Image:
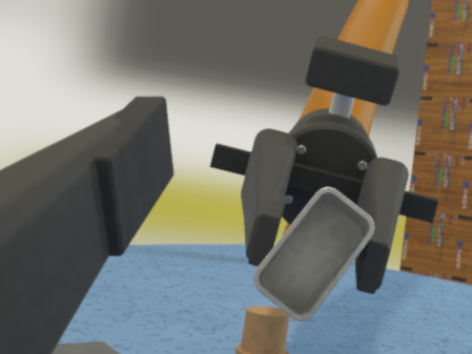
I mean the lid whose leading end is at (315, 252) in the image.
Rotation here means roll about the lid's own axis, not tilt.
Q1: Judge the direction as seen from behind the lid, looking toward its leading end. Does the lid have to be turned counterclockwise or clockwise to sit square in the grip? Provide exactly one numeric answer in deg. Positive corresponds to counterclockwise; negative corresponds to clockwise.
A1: -24
